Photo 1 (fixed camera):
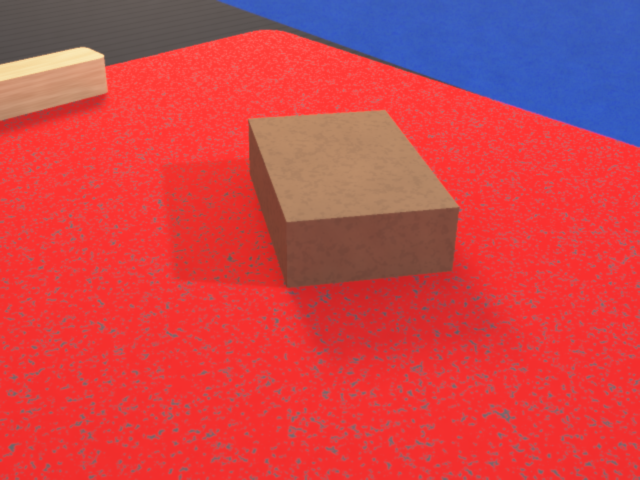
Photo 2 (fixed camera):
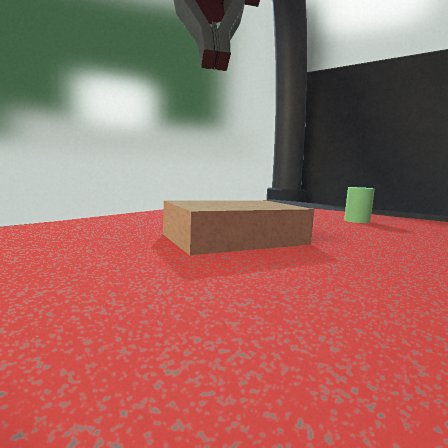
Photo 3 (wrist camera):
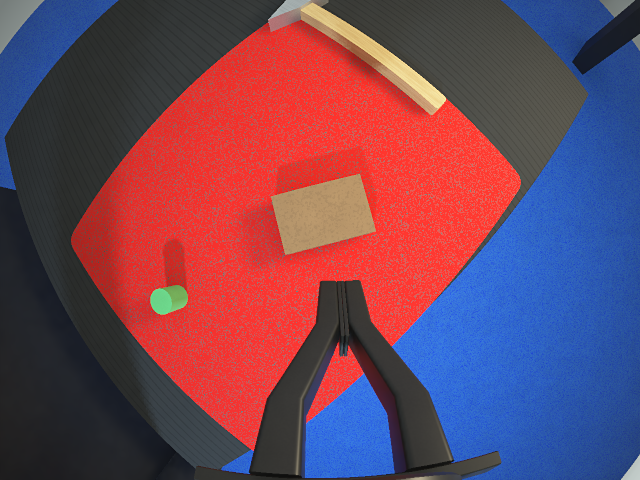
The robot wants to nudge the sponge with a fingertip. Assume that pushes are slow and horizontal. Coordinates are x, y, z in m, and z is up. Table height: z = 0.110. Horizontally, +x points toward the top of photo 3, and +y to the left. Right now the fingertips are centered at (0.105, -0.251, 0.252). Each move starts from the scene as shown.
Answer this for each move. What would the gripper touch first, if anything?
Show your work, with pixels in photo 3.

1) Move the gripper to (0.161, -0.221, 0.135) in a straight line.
Path of the gripper's tip: (340, 292) to (301, 218)
Height above the table: 0.142 m to 0.025 m
After 0.127 m, a finger hits the sponge at (299, 228).
Answer: The sponge

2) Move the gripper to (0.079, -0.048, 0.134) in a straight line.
Path of the gripper's tip: (340, 292) to (149, 294)
Height above the table: 0.142 m to 0.024 m
After 0.197 m, a finger hits the cylinder at (164, 300).
Answer: The cylinder

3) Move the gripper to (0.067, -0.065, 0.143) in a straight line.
Path of the gripper's tip: (340, 292) to (157, 308)
Height above the table: 0.142 m to 0.033 m
After 0.199 m, a finger hits the cylinder at (165, 313).
Answer: The cylinder
